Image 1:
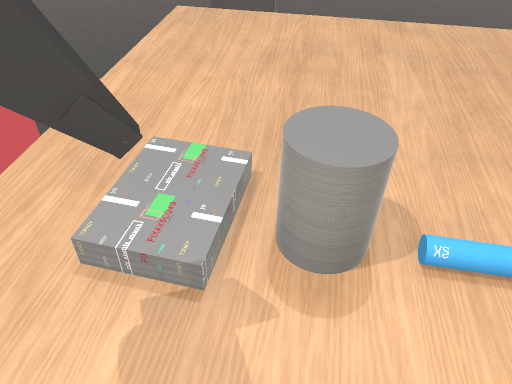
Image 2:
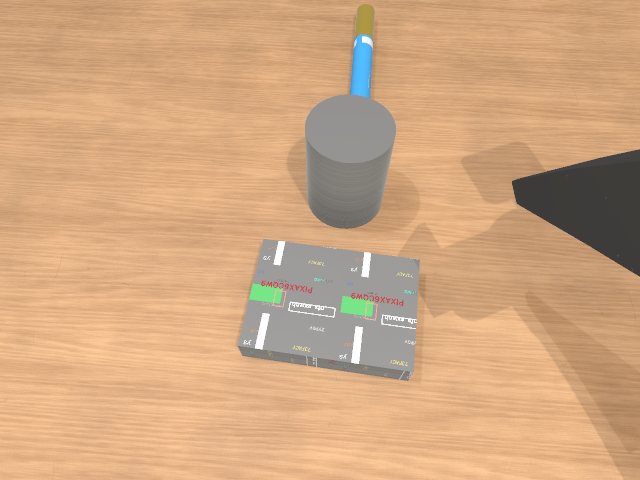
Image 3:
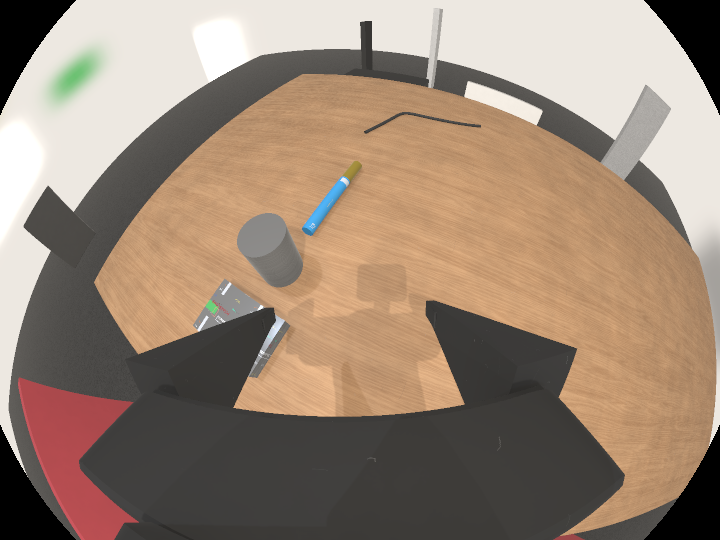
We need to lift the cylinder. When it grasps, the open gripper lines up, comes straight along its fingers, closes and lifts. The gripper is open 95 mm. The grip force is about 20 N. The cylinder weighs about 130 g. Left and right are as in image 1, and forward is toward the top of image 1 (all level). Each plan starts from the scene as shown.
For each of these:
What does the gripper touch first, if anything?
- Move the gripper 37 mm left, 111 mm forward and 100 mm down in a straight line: The deck of cards
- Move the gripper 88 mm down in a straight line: Nothing
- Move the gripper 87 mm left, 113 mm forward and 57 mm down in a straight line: Nothing
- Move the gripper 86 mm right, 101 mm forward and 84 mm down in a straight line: The cylinder
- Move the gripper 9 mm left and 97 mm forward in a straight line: Nothing
